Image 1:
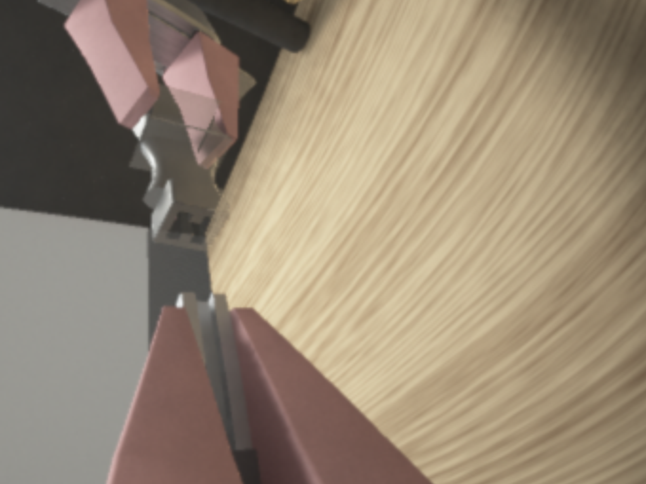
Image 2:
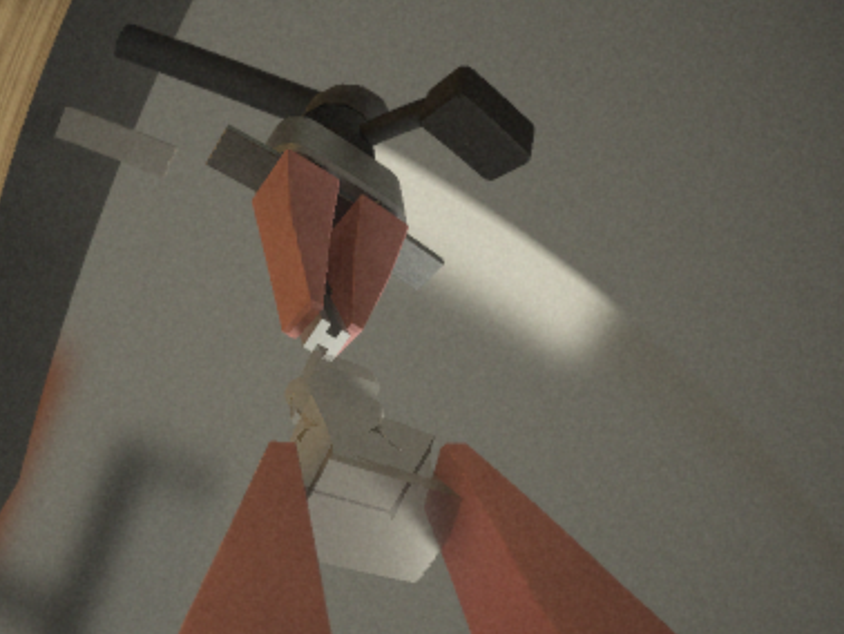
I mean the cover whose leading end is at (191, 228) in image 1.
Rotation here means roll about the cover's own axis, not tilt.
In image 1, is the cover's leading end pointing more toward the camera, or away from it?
Toward
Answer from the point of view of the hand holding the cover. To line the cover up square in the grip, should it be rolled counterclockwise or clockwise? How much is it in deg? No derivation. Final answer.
17° counterclockwise
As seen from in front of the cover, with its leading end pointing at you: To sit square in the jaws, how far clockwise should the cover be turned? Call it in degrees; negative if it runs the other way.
17
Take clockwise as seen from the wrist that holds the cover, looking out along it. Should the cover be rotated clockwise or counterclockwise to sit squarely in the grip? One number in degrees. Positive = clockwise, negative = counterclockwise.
-17
